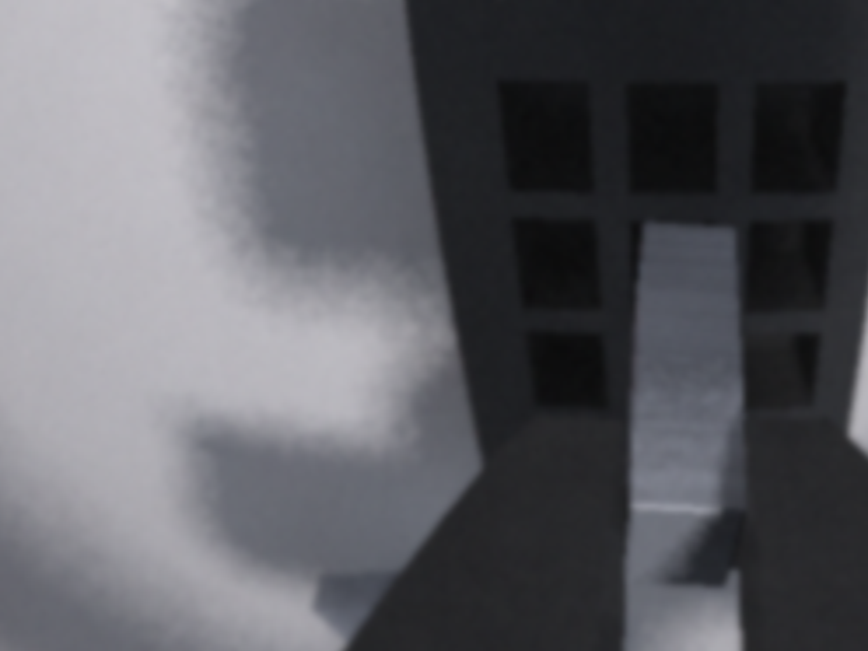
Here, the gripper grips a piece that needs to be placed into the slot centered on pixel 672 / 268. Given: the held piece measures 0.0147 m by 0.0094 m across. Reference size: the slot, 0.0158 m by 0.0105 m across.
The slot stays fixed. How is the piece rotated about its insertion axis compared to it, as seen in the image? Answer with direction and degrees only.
clockwise 5.0 degrees
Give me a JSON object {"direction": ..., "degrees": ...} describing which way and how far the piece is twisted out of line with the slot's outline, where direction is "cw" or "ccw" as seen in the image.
{"direction": "cw", "degrees": 5.0}
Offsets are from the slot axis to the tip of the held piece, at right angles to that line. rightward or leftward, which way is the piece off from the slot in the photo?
rightward
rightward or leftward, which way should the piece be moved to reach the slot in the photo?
leftward
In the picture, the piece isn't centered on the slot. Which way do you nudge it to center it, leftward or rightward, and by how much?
Leftward, 1.3 mm
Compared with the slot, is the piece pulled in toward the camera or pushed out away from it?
Pulled in
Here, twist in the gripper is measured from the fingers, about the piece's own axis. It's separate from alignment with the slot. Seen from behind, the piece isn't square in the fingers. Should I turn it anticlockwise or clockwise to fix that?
anticlockwise
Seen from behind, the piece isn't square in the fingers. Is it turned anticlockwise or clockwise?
clockwise
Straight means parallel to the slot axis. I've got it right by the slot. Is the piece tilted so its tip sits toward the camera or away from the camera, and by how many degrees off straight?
Tip toward the camera, 3.9°
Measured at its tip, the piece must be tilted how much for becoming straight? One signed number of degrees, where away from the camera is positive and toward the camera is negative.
+3.9°
